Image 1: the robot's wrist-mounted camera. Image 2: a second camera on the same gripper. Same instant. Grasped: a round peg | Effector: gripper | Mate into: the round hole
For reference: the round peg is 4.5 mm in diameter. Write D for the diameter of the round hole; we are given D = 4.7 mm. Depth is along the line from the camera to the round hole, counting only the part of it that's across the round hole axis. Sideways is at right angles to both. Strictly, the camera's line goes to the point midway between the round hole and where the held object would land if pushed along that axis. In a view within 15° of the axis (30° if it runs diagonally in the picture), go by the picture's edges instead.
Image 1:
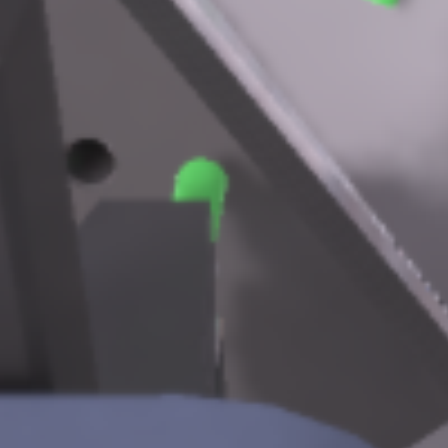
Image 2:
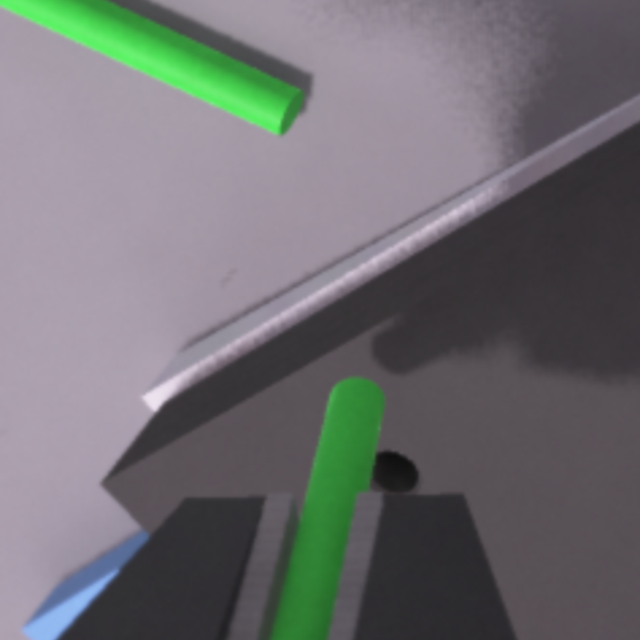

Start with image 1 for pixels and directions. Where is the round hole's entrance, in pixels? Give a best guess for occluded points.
x=88, y=163
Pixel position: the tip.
x=202, y=179
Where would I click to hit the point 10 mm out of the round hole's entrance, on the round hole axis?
x=65, y=207
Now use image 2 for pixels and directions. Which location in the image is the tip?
x=357, y=399
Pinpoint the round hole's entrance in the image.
x=392, y=475
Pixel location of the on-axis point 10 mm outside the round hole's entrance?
x=353, y=549
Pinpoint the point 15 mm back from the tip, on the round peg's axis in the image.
x=331, y=518
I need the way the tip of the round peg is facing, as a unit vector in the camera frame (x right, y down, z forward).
[-0.01, -0.49, 0.87]
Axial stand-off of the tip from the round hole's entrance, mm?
4.8 mm
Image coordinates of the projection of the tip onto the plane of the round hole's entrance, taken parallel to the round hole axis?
x=377, y=367
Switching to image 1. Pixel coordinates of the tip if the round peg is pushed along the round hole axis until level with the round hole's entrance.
x=208, y=159
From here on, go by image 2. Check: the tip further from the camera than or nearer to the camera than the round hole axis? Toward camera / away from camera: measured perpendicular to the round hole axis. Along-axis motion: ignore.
nearer
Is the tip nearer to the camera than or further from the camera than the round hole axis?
nearer
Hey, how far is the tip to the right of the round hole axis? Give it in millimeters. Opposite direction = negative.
-5.7
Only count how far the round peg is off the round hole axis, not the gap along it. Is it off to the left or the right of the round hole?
left
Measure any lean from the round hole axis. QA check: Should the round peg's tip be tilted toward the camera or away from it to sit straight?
The tip should be tilted 6° toward the camera.
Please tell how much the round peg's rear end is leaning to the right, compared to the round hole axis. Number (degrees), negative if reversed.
11
